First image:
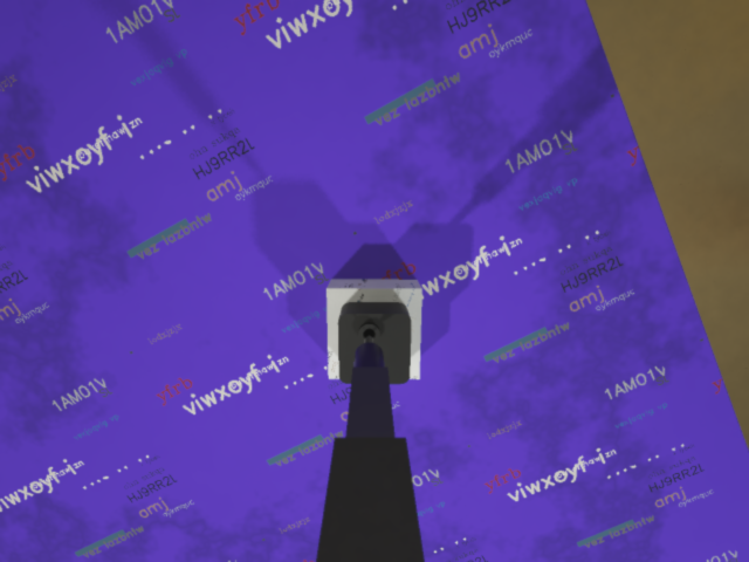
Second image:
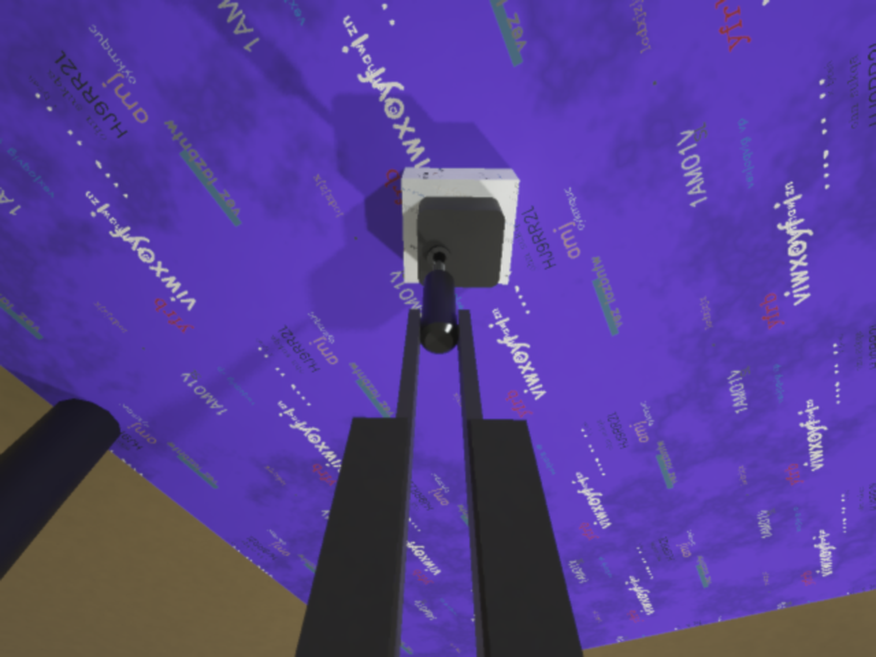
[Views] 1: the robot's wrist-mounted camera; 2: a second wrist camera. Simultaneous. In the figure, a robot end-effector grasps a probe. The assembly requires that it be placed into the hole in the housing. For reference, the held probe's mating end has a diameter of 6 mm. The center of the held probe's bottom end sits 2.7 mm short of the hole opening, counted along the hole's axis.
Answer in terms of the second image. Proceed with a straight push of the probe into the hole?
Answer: Yes. It's lined up and straight, so guide it straight in.
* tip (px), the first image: (369, 336)
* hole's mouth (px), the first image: (369, 334)
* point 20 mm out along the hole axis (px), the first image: (369, 347)
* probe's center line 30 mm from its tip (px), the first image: (369, 357)
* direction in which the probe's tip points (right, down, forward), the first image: [0.00, -0.21, 0.98]
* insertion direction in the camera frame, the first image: [0.00, -0.21, 0.98]
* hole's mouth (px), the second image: (439, 258)
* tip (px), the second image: (439, 260)
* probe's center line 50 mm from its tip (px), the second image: (439, 307)
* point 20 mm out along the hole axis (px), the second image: (439, 274)
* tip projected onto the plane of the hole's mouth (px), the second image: (439, 258)
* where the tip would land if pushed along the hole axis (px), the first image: (369, 334)
